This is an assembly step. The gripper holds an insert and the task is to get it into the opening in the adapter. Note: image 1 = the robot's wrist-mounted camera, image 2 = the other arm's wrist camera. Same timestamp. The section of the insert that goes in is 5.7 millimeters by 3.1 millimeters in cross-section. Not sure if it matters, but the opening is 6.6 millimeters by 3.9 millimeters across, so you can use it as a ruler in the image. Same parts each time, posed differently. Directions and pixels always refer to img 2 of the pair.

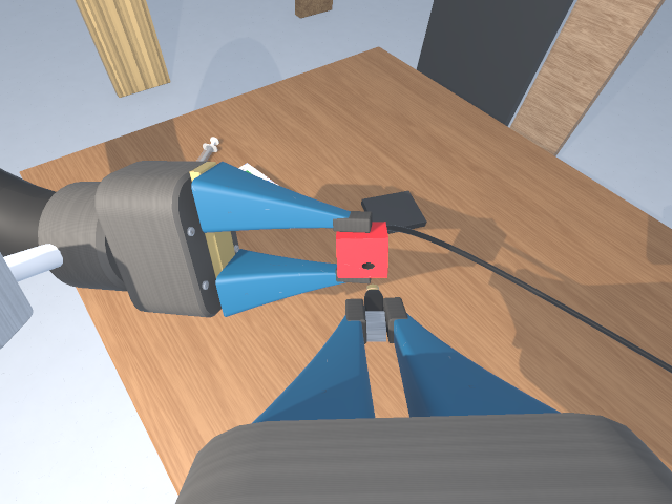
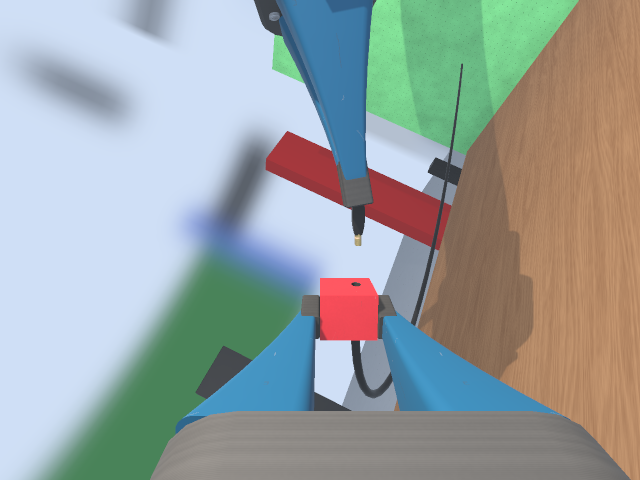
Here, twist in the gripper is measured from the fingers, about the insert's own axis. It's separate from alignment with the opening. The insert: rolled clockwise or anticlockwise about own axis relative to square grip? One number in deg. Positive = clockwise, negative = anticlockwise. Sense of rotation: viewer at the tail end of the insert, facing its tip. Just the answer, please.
0
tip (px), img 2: [358, 245]
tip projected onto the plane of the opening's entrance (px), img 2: [357, 283]
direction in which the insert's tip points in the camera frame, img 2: [0.02, 0.99, 0.16]

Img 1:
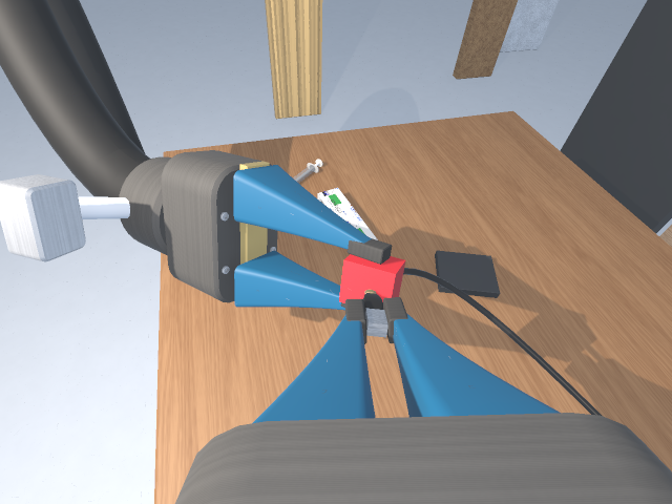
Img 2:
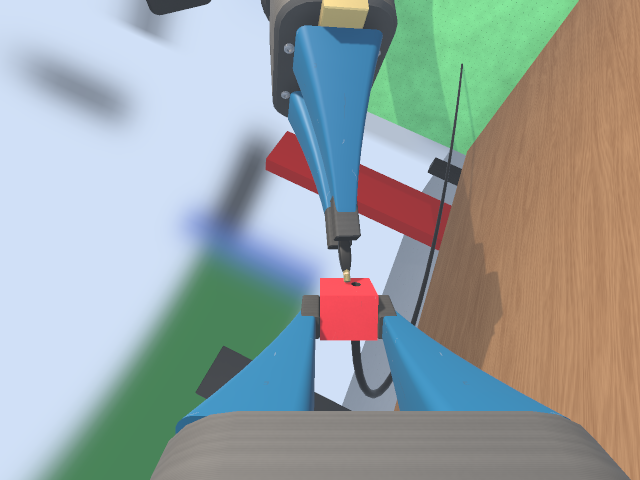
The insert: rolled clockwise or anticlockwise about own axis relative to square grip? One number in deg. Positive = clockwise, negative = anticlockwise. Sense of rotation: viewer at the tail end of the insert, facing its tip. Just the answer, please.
+8
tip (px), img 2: [347, 281]
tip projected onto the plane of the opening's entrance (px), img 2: [347, 284]
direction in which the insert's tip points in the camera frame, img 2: [0.08, 0.97, -0.24]

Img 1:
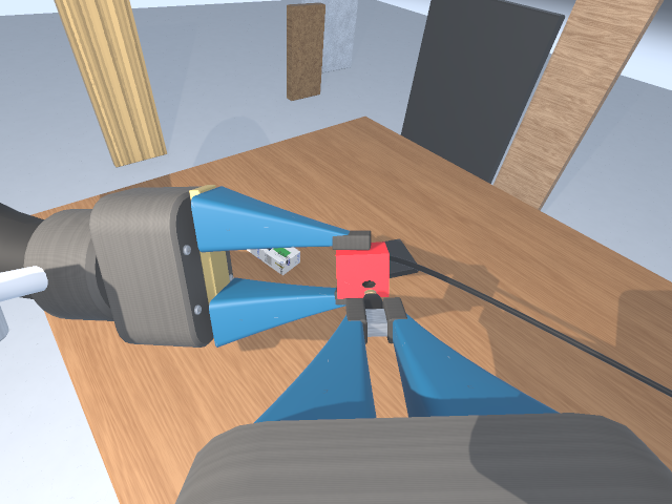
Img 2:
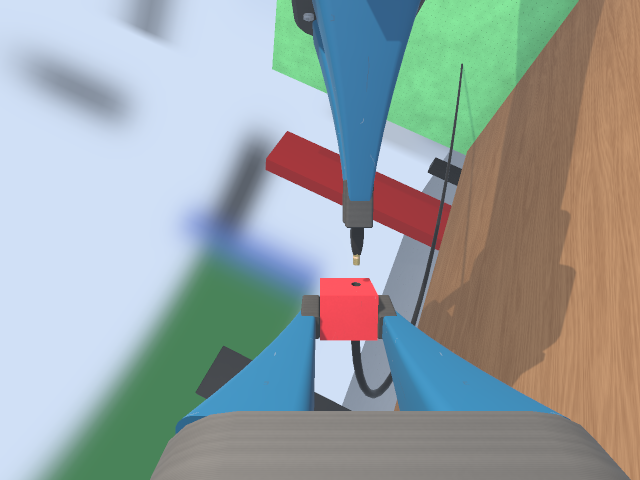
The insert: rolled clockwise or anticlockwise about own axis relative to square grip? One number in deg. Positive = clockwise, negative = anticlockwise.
0
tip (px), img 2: [356, 264]
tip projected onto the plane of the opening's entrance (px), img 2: [356, 284]
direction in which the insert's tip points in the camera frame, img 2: [0.00, 0.99, 0.16]
